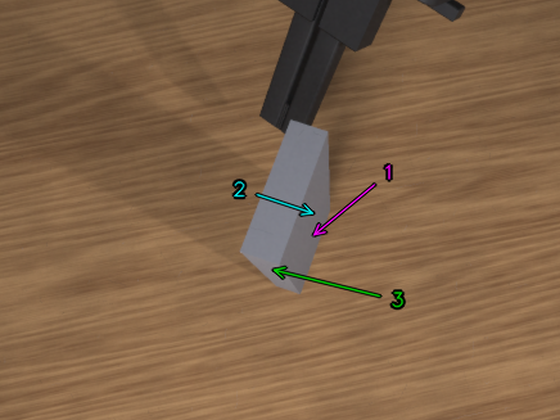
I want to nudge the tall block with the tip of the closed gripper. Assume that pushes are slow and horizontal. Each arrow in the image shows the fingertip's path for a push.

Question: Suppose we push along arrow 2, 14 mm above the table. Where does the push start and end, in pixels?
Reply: From [256, 194] to [312, 213]

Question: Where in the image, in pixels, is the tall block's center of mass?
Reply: [296, 225]

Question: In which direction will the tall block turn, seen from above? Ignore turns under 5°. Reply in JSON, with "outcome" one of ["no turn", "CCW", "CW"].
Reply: {"outcome": "CW"}
